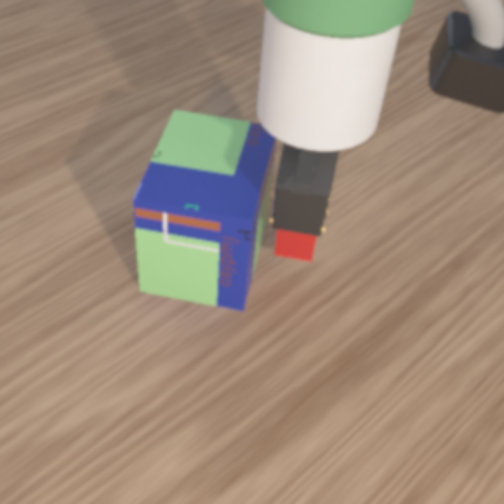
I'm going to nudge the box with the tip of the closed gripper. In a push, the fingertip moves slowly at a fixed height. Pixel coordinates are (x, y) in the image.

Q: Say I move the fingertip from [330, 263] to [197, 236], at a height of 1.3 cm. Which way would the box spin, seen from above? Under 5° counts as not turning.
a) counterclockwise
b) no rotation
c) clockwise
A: b
